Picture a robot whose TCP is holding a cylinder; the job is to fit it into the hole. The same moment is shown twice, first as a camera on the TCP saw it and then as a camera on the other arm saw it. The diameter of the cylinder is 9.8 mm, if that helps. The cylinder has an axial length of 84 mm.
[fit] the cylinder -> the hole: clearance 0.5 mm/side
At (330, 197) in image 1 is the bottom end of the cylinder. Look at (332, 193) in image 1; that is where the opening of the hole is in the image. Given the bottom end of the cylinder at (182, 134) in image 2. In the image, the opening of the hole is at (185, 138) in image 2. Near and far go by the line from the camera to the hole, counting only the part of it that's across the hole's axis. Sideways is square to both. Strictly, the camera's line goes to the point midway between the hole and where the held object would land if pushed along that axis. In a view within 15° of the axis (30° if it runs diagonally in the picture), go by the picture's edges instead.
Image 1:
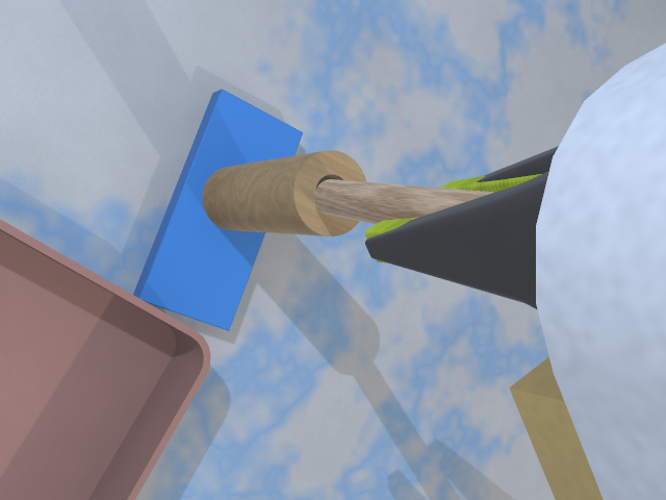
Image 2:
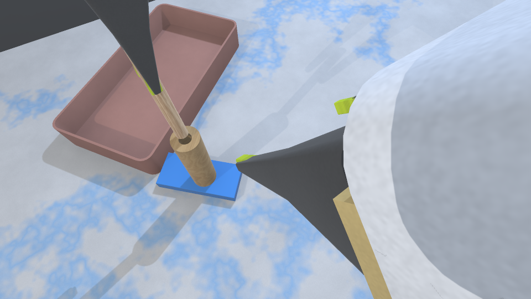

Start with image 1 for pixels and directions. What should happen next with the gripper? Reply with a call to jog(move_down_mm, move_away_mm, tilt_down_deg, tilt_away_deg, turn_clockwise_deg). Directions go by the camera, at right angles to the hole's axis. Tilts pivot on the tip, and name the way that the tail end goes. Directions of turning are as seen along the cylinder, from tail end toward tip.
jog(-1.0, 2.4, -4, 8, 0)
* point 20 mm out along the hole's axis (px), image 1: (370, 191)
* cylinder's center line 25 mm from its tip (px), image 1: (367, 202)
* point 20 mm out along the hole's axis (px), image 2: (177, 124)
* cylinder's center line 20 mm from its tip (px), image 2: (172, 117)
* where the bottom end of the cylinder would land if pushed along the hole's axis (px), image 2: (183, 136)
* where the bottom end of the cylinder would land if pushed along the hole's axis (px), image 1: (324, 197)

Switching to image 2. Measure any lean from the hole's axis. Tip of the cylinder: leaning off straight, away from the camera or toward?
Toward

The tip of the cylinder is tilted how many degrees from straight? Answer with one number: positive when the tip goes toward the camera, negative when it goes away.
+9°
